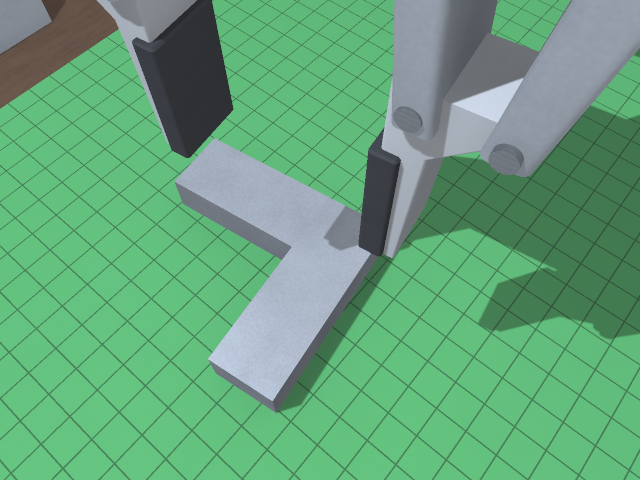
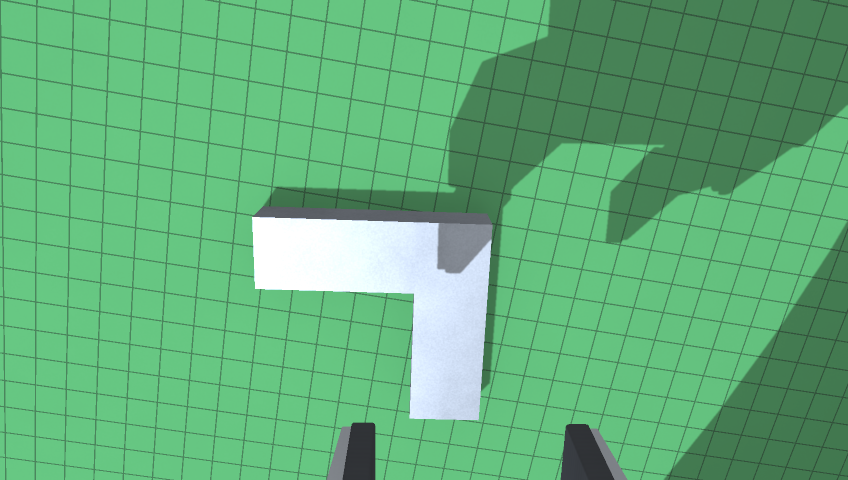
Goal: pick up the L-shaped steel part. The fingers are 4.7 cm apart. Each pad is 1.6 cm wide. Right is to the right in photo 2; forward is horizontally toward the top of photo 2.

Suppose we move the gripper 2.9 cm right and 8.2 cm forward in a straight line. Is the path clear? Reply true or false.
true
